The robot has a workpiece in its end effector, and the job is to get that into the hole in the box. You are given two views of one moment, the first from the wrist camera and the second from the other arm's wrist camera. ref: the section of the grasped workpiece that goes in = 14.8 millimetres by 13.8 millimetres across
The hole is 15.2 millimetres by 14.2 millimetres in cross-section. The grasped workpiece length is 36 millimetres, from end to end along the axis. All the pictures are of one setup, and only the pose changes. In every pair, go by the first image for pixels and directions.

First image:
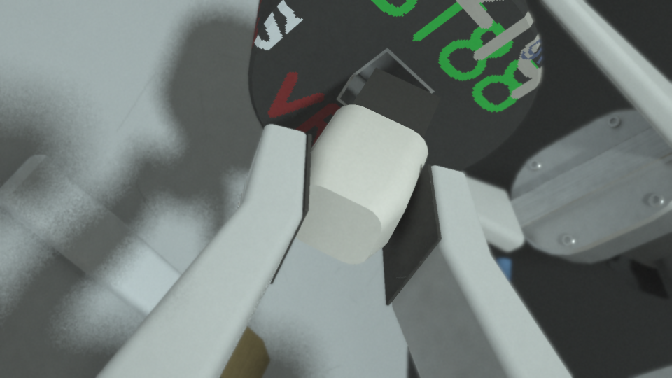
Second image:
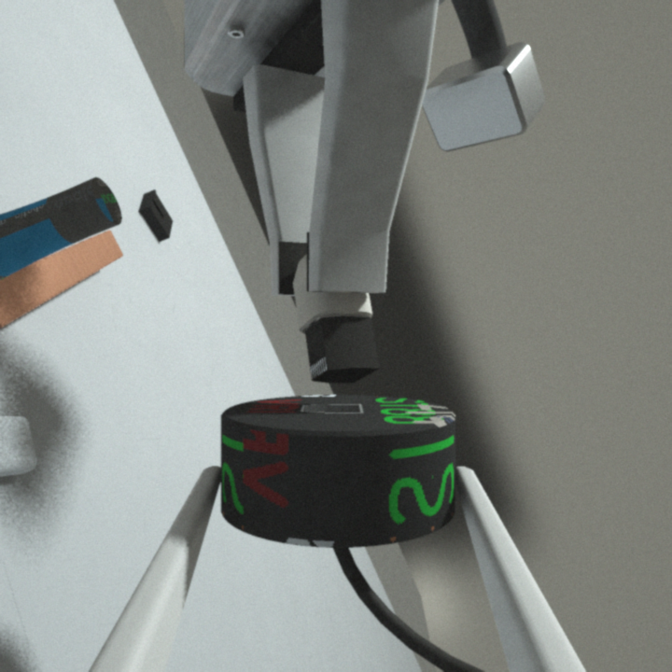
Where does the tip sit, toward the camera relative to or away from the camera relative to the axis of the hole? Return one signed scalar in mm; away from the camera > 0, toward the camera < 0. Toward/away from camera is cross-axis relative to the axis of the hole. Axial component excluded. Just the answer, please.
-2

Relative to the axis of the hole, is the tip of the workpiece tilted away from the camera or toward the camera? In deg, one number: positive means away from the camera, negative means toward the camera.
11
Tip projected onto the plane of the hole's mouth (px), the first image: (392, 83)

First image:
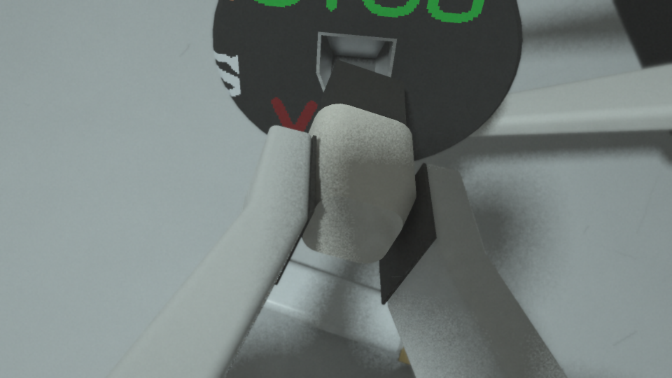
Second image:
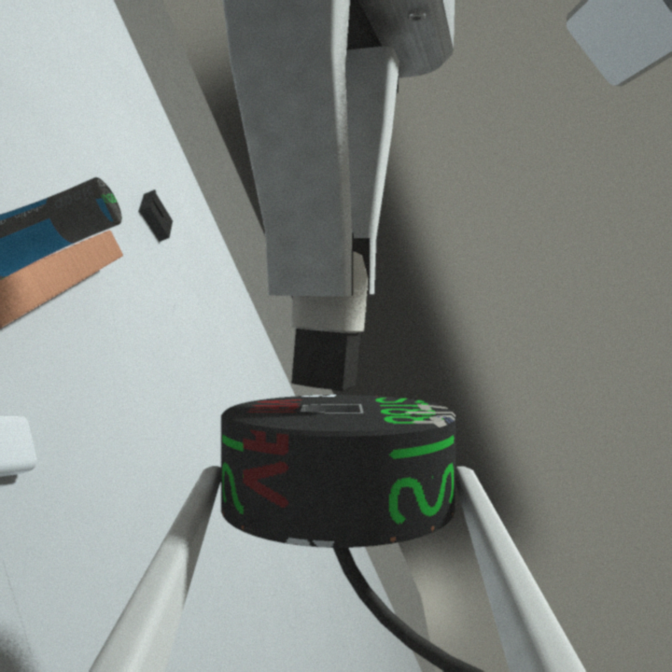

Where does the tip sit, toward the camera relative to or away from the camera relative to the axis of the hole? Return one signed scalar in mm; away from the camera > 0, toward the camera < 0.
2

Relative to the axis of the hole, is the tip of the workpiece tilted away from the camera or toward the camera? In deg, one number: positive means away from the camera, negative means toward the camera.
5
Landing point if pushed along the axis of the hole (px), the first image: (358, 79)

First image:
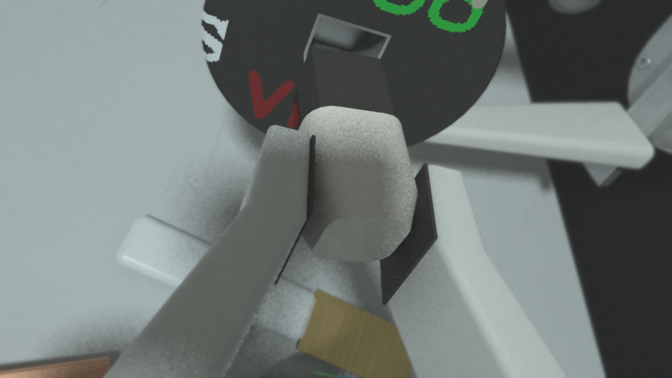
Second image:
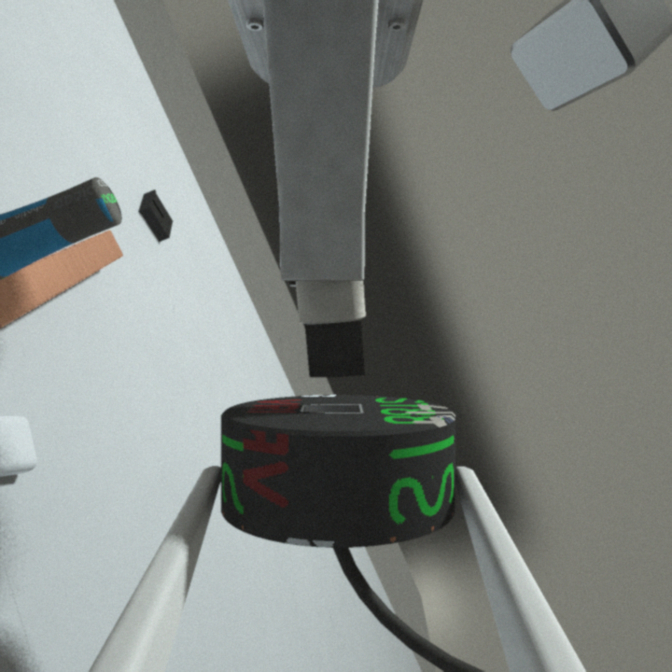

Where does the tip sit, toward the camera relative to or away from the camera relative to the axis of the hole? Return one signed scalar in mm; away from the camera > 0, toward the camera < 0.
-2

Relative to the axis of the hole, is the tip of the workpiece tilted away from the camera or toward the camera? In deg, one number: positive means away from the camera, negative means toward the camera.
-8
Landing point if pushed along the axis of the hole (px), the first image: (333, 49)

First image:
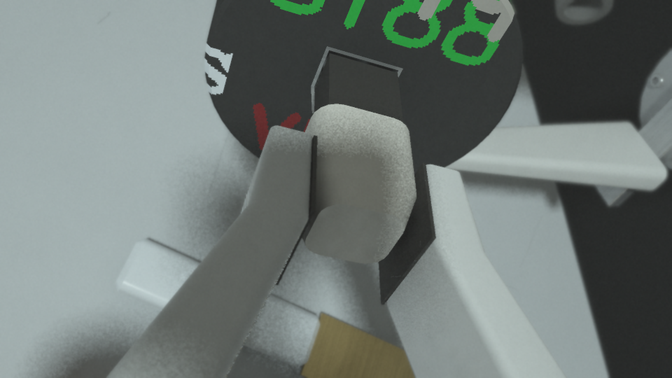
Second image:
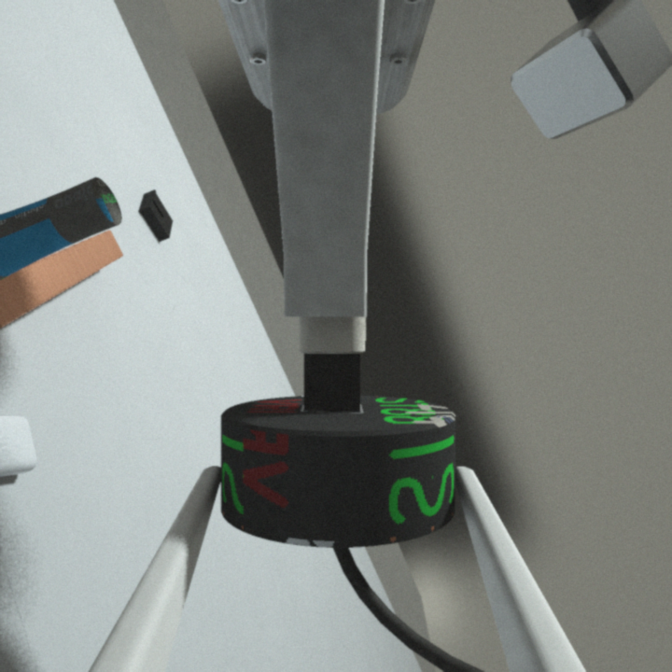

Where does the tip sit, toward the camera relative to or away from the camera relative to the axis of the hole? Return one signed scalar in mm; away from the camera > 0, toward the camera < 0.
0

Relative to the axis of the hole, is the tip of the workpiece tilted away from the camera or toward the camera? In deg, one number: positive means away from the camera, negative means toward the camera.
0
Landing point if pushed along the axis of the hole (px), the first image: (350, 90)

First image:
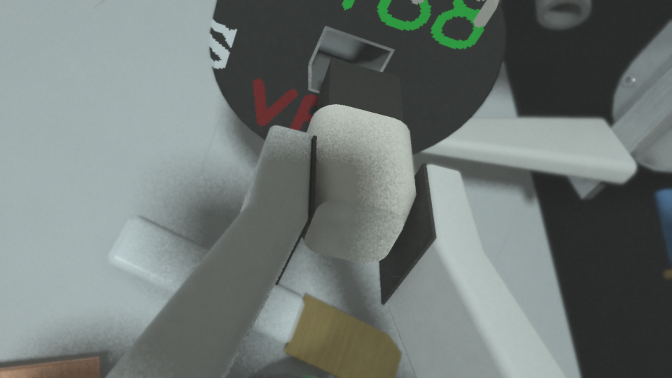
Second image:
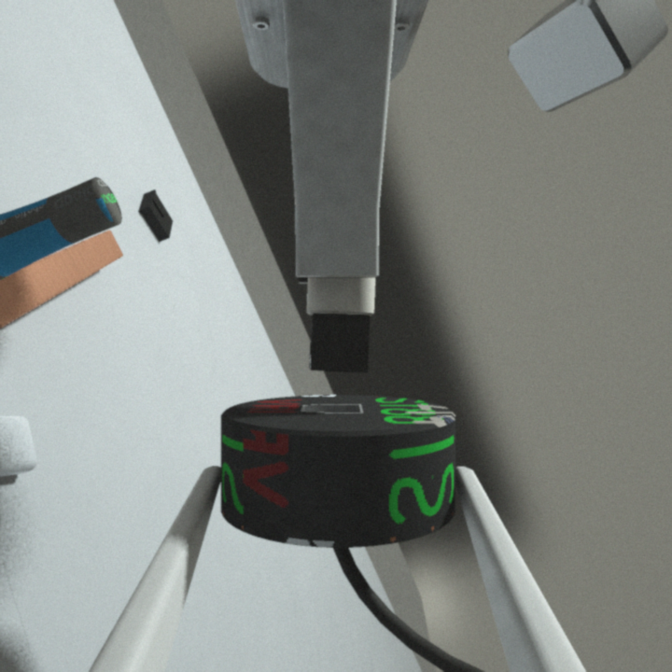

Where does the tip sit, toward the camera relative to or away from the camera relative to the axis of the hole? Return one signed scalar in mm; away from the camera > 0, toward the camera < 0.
-1

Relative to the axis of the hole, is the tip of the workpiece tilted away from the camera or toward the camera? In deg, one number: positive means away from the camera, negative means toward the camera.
3
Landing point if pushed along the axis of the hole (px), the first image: (352, 65)
